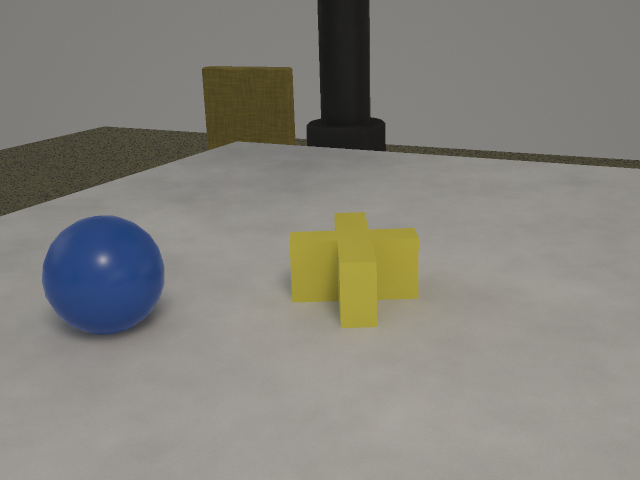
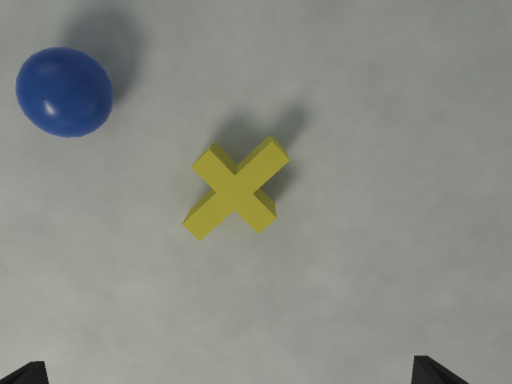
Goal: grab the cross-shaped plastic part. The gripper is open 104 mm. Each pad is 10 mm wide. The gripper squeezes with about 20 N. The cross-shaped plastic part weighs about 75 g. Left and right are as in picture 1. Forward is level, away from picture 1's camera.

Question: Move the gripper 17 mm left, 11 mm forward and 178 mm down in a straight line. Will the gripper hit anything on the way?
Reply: No
